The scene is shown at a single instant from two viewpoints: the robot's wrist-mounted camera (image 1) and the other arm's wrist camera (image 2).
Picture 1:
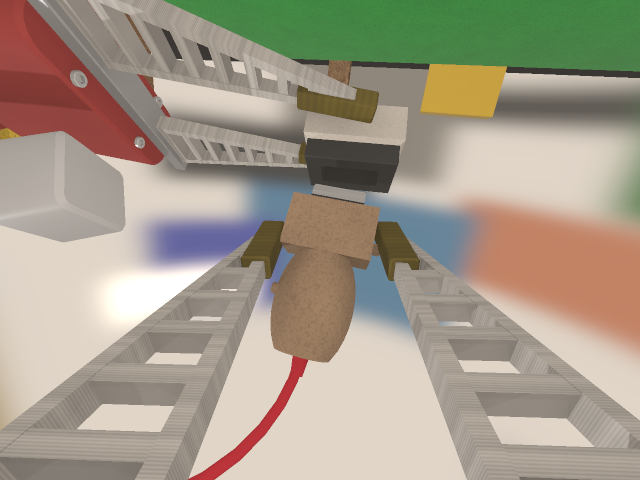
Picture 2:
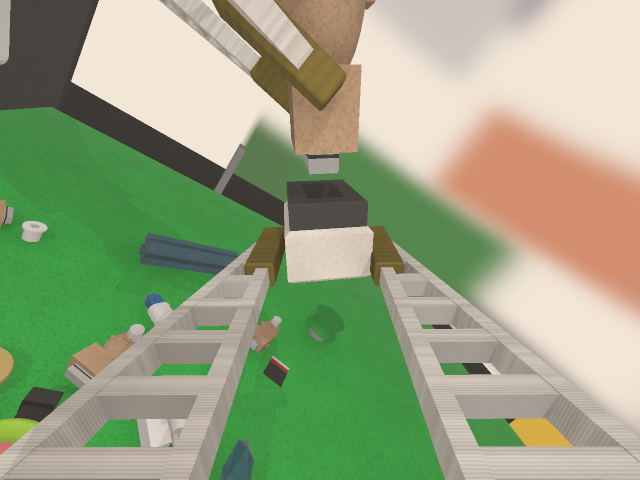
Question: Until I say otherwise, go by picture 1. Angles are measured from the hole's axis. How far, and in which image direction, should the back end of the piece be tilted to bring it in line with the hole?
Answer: 5° to the right

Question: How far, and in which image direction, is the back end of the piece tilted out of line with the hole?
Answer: 5° to the left

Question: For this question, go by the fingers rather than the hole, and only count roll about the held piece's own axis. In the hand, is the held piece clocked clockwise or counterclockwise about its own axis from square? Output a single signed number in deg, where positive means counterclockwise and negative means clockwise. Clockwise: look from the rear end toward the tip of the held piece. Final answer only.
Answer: +3

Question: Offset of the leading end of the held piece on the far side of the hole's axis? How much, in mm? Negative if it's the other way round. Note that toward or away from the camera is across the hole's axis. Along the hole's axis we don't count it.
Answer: -0.5

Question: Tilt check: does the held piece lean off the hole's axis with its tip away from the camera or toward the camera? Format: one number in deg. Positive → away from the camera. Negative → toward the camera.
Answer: 0
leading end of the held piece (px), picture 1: [340, 192]
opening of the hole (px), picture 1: [349, 176]
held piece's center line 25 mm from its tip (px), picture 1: [324, 257]
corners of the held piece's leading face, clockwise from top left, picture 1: [315, 183], [365, 192], [363, 201], [317, 193]
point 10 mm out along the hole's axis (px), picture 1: [346, 200]
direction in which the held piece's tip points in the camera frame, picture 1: [0.23, -0.93, 0.29]
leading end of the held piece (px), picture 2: [319, 166]
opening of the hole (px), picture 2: [320, 189]
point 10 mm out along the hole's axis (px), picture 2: [320, 157]
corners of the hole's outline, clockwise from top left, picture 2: [301, 183], [331, 182], [344, 196], [307, 198]
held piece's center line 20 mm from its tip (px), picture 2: [318, 91]
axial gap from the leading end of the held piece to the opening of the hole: 7.6 mm
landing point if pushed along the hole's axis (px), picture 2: [319, 191]
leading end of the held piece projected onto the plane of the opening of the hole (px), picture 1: [342, 174]
